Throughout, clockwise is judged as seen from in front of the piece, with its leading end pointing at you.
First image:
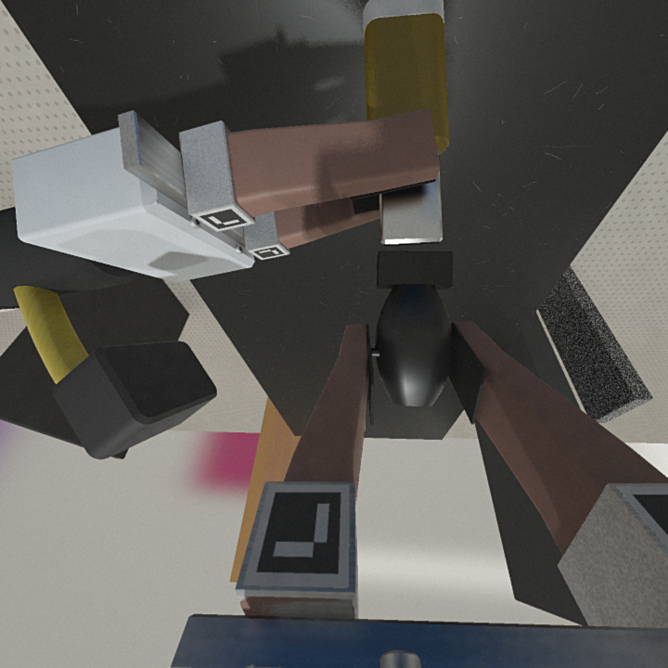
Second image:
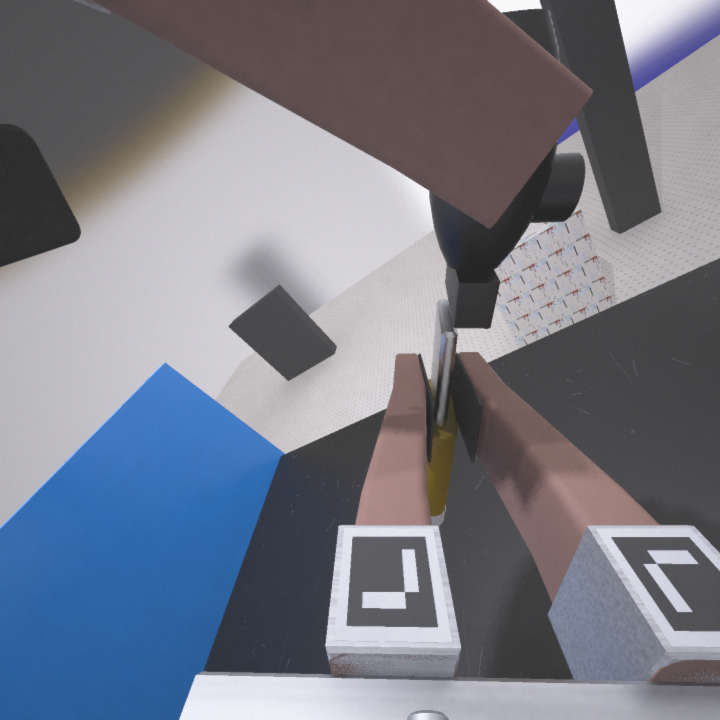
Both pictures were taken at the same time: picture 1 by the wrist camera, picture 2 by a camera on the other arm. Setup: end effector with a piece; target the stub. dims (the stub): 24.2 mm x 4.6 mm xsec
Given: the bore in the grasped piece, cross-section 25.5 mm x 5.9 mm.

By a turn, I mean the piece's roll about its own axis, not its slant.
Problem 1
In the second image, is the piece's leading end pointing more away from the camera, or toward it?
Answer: away
